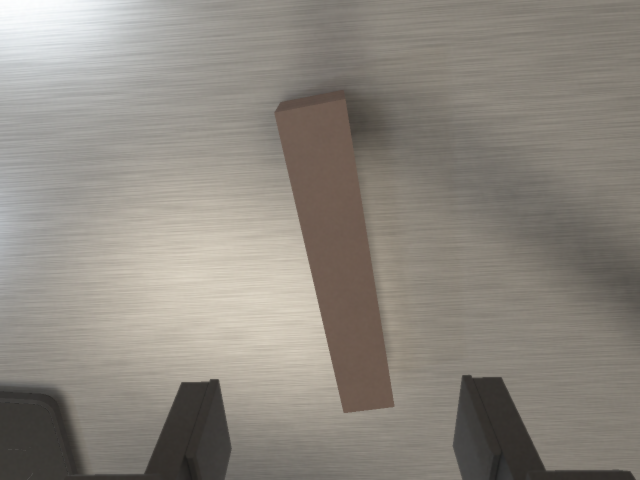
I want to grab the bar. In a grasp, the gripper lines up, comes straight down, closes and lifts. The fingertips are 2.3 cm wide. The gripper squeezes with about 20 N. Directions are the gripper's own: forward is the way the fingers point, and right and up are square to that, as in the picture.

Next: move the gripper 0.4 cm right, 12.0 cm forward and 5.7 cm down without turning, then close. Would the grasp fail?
No
